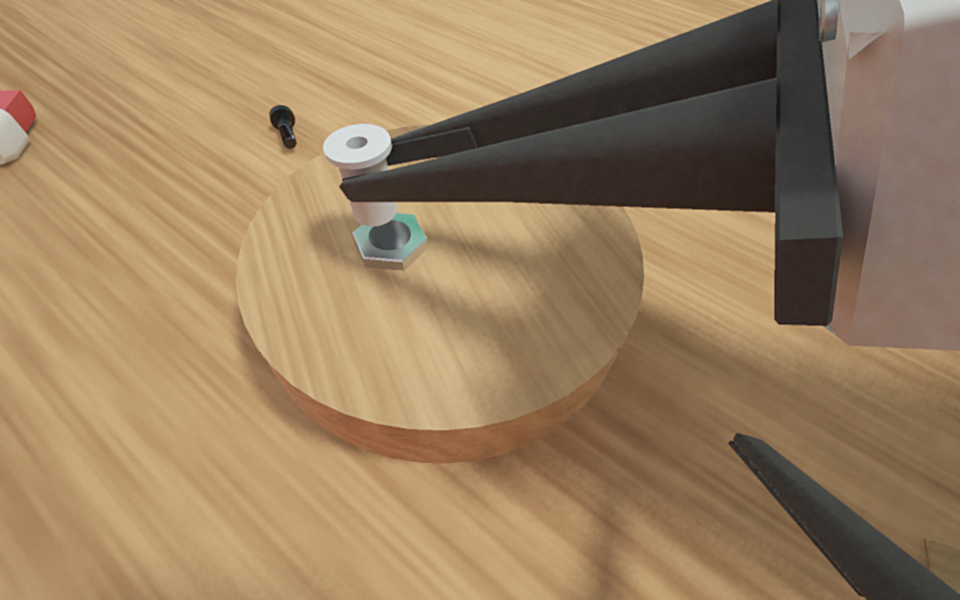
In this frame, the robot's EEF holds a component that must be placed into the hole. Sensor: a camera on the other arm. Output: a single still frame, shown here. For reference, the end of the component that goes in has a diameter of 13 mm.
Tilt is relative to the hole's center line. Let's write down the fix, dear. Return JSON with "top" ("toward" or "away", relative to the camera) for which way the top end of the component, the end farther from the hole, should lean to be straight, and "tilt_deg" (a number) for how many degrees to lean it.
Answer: {"top": "toward", "tilt_deg": 2.7}

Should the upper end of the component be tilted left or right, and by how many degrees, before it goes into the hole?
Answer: Right, 3.2 degrees

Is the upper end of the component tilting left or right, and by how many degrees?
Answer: Left, 3.2 degrees

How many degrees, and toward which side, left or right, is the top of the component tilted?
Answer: 3.2 degrees, left

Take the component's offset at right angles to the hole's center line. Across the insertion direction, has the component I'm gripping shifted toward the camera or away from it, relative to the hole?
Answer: It has shifted away from the camera.

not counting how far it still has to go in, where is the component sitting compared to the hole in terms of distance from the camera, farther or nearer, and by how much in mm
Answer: farther, 2.1 mm

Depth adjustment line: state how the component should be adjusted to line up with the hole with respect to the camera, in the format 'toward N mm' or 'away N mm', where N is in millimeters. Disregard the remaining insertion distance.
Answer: toward 2.1 mm

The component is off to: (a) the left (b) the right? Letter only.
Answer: a
